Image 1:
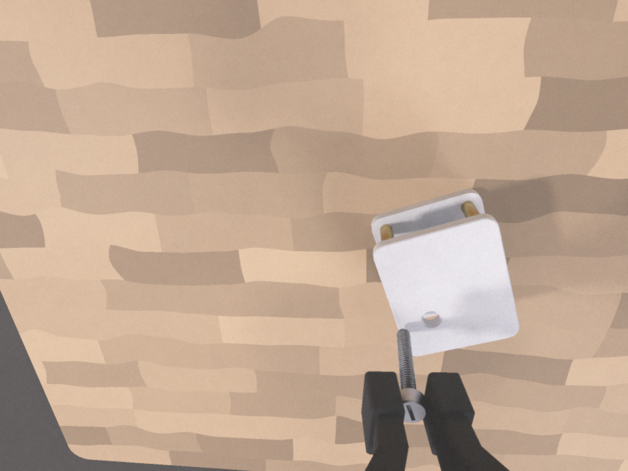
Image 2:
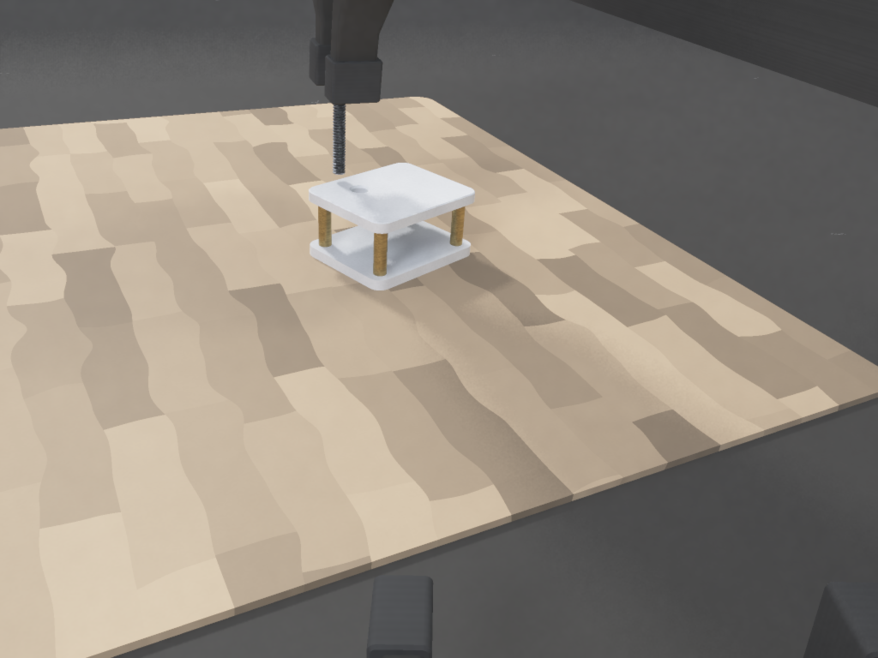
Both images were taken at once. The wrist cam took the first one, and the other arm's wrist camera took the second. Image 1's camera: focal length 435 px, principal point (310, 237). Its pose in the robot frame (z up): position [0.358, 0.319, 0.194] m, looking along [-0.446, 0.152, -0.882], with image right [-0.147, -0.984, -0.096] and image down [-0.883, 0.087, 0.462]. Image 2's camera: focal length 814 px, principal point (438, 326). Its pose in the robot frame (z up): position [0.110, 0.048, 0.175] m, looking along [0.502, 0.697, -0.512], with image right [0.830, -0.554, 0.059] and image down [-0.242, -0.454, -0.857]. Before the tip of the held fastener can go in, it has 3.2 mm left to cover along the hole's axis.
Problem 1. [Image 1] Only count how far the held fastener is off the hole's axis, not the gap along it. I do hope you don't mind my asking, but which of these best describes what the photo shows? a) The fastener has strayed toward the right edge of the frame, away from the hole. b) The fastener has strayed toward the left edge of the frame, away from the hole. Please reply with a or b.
b
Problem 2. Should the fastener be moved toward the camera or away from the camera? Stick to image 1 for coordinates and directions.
toward the camera
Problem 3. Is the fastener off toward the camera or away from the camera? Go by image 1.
away from the camera
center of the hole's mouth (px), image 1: (431, 319)
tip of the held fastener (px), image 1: (403, 333)
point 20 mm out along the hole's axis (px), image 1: (440, 357)
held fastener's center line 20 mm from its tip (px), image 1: (406, 371)
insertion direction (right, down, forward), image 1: [0.10, -0.46, 0.88]
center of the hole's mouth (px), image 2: (359, 189)
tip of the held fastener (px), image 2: (338, 173)
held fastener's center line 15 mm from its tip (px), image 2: (339, 134)
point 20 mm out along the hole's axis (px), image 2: (360, 137)
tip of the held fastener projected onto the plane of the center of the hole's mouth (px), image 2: (338, 180)
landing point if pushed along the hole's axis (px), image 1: (402, 327)
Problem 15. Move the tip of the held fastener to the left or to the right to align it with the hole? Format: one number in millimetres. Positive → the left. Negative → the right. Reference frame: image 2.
-7.9
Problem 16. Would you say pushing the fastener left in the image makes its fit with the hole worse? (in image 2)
Yes
